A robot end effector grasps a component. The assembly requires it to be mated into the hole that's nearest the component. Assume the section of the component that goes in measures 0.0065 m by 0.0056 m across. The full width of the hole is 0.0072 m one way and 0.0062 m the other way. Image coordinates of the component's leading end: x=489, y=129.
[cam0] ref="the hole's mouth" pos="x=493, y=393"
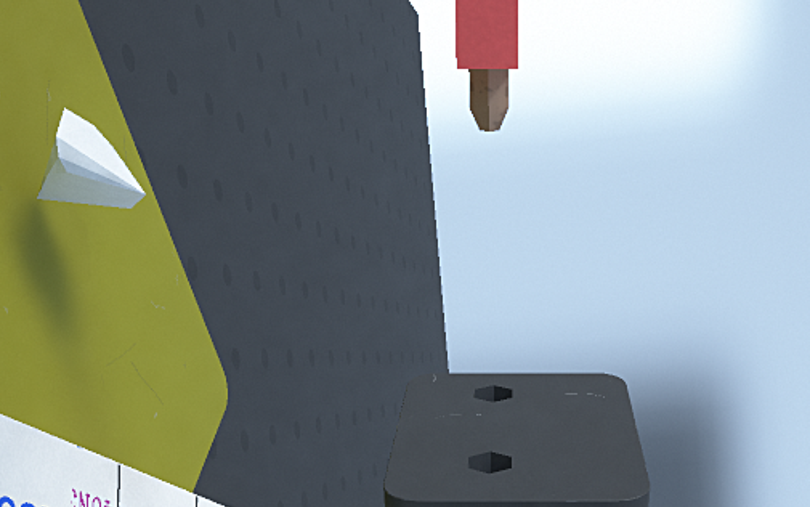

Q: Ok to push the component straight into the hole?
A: Yes. It's lined up and straight, so slide it straight in.
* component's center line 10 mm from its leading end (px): x=488, y=56
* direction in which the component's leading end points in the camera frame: [0.00, 0.89, 0.46]
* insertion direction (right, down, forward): [0.00, 0.89, 0.46]
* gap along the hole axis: 41.4 mm
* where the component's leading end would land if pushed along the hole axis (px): x=492, y=393
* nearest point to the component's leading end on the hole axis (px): x=490, y=129
